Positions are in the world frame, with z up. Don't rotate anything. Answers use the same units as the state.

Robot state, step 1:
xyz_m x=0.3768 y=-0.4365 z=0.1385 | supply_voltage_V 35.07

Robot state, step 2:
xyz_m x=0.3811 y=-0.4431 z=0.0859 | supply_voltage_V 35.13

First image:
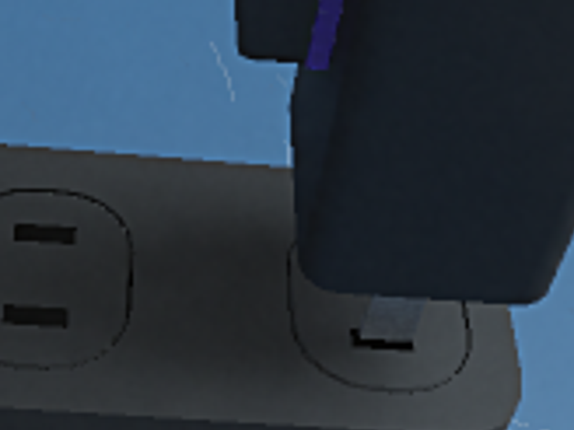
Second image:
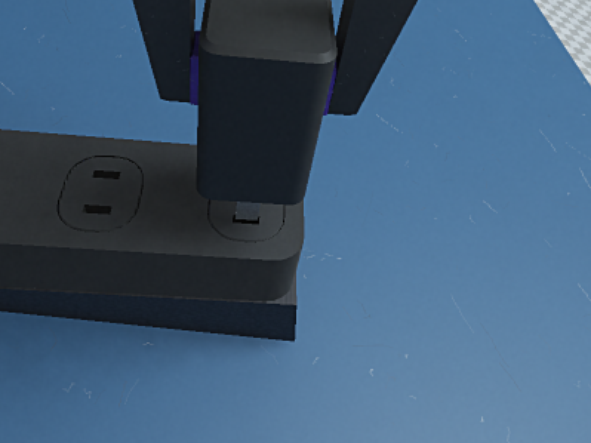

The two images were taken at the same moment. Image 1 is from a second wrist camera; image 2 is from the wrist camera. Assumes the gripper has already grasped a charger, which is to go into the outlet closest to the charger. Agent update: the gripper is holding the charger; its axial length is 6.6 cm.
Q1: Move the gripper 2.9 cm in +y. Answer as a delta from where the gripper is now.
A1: x=0.0000 y=0.0290 z=0.0000
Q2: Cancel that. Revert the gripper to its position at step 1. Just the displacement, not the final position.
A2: x=-0.0043 y=0.0066 z=0.0526
